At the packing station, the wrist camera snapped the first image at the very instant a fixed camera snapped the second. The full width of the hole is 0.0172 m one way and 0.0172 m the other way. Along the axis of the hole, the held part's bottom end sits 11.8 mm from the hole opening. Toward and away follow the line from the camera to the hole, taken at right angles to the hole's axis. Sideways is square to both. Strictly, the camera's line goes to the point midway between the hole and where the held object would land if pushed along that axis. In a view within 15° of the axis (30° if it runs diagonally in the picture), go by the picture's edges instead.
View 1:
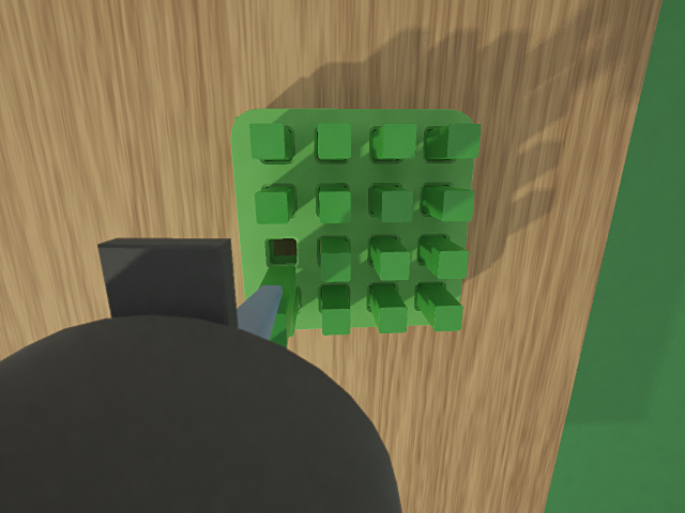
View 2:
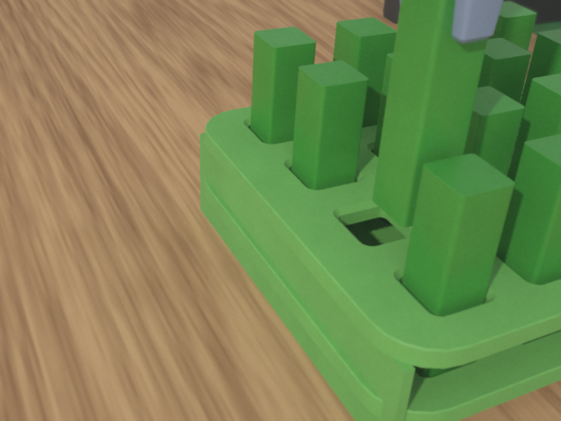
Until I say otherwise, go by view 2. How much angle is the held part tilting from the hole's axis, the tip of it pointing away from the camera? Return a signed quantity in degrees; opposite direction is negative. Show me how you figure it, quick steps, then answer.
If it were straight, the held part would be seen about 58° from end-on
It's seen about 61° from end-on
Its rear end leans 61 - 58 = 3° away from the camera, so its tip points towards the camera
So: -3
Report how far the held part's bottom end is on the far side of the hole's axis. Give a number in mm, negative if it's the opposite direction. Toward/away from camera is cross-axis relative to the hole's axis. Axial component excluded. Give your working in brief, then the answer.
View 2: tip at x=410, y=208, hole at x=377, y=221
View 1: tip at x=282, y=278, hole at x=282, y=252
Let g be the gap along the axis, d the offset away from view 2's camera, and s the offset to the right in view 2
s ≈ 8.5 mm
In view 2 it looks 4.7 mm out along the axis: 0.84 g + 0.54 d - 0.01 s = 4.7
In view 1 it looks 13.9 mm out along the axis: 0.28 g - 0.94 d + 0.22 s = 13.9
Solving: g = 11.7 mm, d = -9.3 mm
So: -9.3
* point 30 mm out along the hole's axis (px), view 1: x=276, y=267
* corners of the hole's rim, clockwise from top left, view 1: x=267, y=239, x=296, y=238, x=297, y=266, x=269, y=266
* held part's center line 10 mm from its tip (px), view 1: x=280, y=284
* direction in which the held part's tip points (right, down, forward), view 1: [-0.08, -0.23, 0.97]
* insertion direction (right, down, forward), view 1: [-0.06, -0.26, 0.96]
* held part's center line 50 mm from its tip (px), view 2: x=443, y=22
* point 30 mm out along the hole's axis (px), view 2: x=391, y=126
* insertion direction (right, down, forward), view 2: [-0.06, 0.84, 0.54]
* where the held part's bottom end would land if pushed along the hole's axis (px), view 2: x=404, y=244
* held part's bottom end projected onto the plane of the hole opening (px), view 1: x=284, y=272
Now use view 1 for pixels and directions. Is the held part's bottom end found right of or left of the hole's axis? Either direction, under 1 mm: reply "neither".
right
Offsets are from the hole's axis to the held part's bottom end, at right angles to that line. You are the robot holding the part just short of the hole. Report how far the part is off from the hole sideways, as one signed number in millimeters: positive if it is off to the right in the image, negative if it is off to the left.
+5.6 mm
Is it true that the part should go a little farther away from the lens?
No
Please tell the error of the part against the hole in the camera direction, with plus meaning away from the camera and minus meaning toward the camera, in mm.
+11.3 mm
